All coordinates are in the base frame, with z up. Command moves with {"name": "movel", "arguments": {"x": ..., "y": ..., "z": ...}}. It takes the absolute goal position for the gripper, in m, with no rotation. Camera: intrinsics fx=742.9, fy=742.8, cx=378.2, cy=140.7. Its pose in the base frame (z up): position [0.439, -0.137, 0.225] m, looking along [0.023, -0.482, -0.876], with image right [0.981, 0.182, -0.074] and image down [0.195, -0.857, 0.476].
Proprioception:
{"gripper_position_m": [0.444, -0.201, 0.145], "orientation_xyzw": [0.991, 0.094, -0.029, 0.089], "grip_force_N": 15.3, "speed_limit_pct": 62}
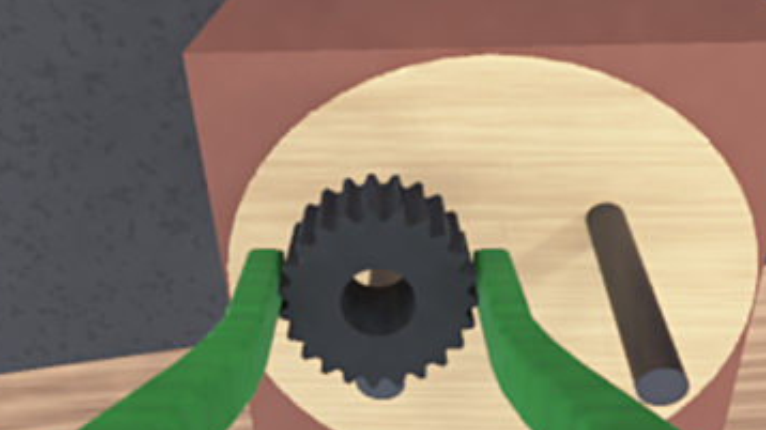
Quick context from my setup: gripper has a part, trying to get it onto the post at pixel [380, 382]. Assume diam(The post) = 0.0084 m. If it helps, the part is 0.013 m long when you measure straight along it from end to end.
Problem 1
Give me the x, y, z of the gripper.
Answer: [0.444, -0.201, 0.145]
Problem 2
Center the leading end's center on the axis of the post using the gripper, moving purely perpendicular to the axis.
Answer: {"name": "movel", "arguments": {"x": 0.449, "y": -0.229, "z": 0.145}}
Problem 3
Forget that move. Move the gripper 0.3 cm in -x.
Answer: {"name": "movel", "arguments": {"x": 0.441, "y": -0.201, "z": 0.145}}
